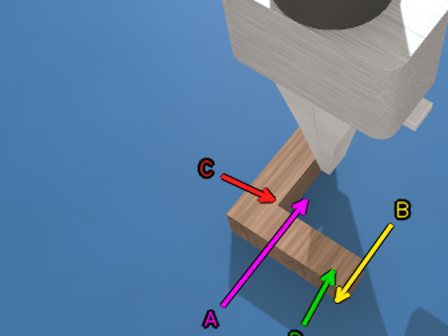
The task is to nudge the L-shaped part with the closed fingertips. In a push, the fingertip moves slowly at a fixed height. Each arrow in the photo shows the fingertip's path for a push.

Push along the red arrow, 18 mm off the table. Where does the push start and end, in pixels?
From (223, 176) to (272, 199)

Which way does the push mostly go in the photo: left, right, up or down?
right

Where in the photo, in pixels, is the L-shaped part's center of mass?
(294, 213)

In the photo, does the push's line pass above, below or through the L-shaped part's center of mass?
Through it

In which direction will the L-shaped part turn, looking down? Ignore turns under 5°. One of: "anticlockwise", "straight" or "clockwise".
straight
